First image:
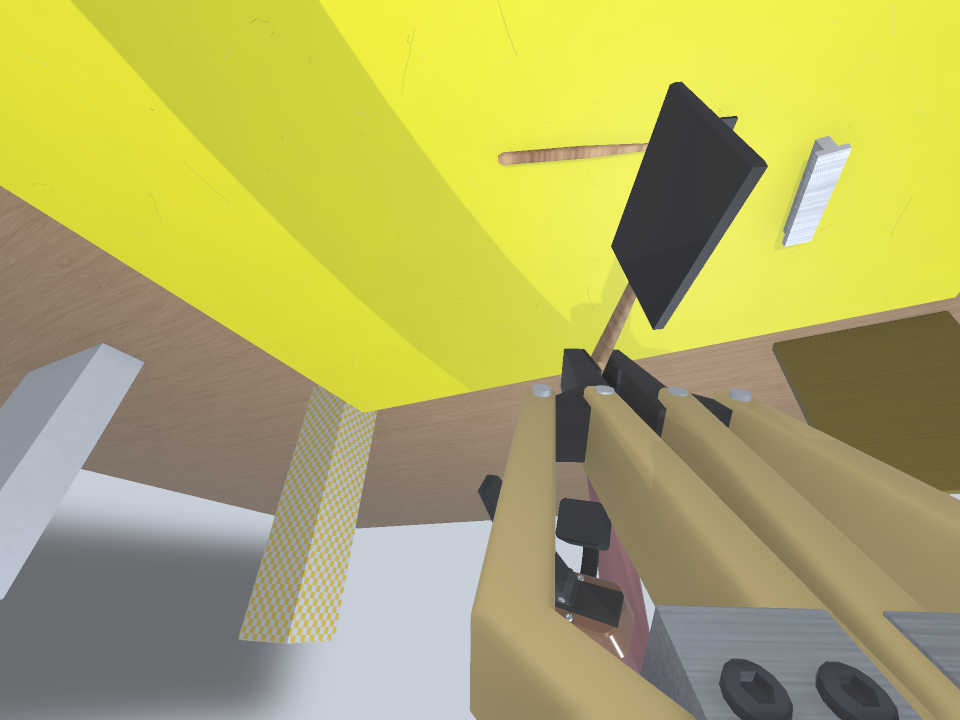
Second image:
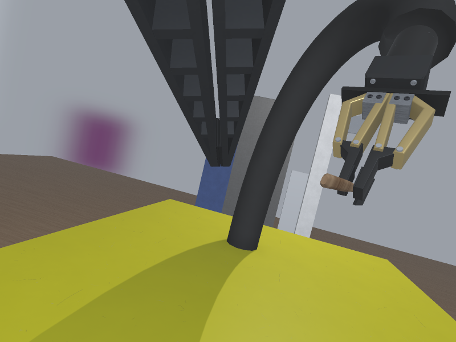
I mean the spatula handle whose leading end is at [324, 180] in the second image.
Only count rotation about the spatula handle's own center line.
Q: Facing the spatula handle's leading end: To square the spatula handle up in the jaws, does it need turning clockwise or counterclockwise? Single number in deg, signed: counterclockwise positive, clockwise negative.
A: 9
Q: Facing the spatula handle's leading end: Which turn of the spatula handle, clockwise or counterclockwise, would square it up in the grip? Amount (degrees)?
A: counterclockwise, 9°
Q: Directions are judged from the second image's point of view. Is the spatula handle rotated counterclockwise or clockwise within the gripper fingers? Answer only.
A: clockwise
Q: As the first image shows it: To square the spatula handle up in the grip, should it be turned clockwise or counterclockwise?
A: clockwise
